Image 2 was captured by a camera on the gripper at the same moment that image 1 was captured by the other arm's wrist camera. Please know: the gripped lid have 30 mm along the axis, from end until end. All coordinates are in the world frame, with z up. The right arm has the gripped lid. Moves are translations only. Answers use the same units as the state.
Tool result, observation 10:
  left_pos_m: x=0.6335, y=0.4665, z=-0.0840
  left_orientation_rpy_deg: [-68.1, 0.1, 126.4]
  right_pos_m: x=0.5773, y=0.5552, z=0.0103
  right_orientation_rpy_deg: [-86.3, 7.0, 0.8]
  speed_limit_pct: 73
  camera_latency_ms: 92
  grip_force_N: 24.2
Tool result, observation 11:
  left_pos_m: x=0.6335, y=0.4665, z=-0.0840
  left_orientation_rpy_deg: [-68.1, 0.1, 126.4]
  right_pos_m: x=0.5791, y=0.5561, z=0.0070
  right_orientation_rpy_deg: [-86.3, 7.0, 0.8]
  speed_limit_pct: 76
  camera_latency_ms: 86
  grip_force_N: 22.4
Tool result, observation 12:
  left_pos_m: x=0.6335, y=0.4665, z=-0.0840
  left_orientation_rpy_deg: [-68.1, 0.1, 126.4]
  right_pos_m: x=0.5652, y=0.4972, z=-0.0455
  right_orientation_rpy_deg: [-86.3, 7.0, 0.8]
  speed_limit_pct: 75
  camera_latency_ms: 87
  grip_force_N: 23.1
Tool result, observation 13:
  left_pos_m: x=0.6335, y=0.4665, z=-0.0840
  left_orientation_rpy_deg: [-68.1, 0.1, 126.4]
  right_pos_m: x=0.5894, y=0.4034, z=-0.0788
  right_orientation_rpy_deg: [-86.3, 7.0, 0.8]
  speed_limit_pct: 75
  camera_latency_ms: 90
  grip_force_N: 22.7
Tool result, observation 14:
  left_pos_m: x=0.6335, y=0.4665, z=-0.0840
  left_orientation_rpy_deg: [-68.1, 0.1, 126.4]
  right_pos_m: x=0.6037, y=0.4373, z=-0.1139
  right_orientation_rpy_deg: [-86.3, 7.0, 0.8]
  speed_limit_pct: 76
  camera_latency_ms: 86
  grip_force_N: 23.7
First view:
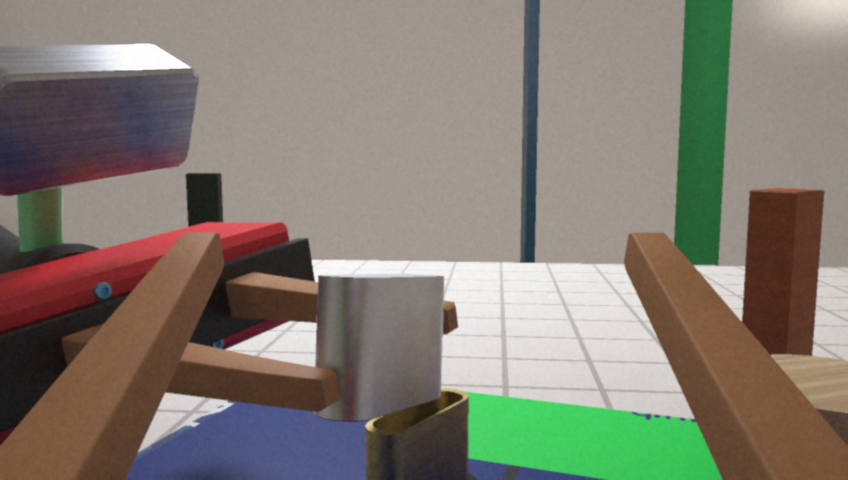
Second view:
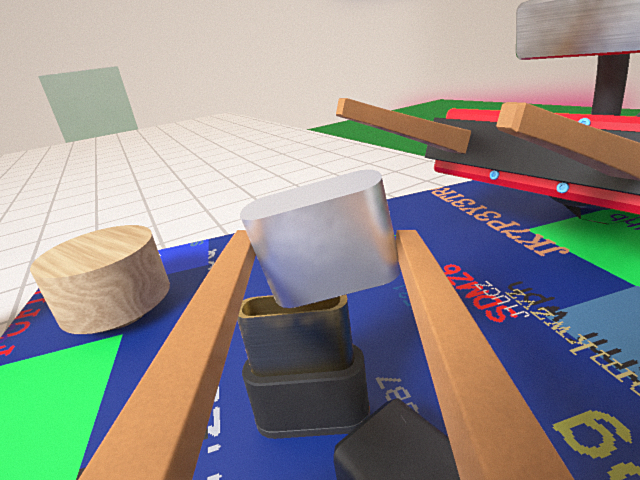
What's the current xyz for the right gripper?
x=0.6037, y=0.4373, z=-0.1139
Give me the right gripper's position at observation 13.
x=0.5894, y=0.4034, z=-0.0788
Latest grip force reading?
23.7 N
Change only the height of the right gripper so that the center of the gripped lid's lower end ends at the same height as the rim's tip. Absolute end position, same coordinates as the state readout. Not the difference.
x=0.6037, y=0.4373, z=-0.1201
